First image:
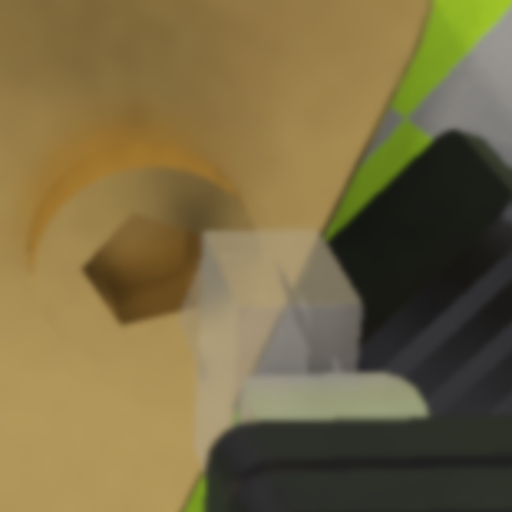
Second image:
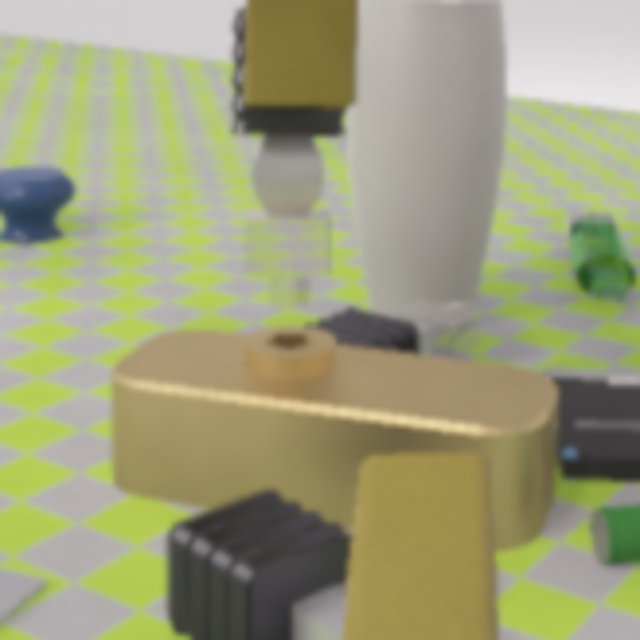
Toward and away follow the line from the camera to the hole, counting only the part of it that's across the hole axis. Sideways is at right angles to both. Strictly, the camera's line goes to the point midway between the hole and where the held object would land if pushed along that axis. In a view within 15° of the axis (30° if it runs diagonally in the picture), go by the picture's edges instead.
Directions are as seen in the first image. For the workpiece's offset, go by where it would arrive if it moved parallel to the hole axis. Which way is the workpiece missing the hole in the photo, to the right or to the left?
It's missing it to the right.
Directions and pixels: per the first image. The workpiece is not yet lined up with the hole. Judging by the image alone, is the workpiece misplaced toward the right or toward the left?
Toward the right
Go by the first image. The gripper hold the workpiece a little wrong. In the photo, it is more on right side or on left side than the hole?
Right side
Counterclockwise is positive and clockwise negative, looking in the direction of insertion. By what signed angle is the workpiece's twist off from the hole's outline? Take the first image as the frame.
+21°
